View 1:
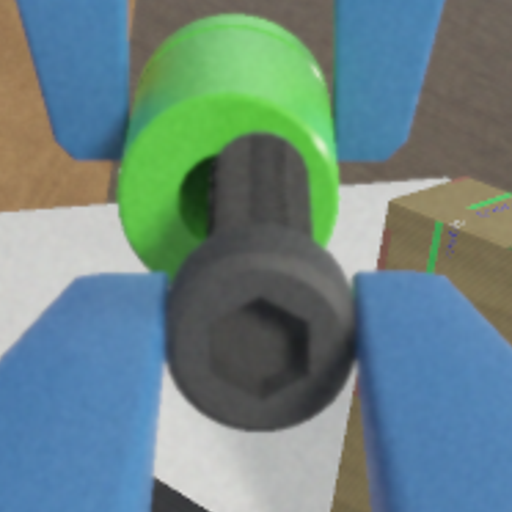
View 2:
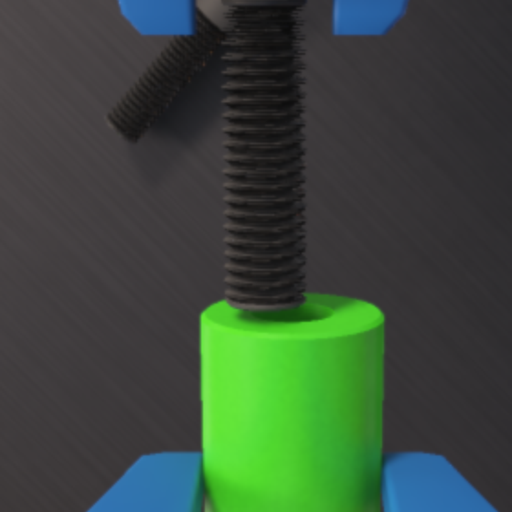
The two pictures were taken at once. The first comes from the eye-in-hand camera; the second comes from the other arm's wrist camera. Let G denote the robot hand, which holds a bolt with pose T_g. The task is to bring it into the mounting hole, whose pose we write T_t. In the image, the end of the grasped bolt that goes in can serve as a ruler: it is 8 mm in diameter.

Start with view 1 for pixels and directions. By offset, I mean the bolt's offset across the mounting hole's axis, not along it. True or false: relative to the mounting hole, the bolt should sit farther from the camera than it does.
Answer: True
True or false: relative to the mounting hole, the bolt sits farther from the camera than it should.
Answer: False
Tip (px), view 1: (259, 176)
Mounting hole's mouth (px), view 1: (228, 200)
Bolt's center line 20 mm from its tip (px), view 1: (259, 267)
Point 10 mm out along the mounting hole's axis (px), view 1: (226, 244)
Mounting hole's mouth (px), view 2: (292, 312)
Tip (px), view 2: (265, 303)
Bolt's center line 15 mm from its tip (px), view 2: (264, 144)
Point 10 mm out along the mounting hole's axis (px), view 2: (292, 210)
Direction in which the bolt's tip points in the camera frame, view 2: [0.00, 0.96, 0.28]
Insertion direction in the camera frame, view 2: [0.00, 0.96, 0.28]
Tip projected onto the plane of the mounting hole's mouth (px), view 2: (265, 318)
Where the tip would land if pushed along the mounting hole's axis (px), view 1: (259, 170)
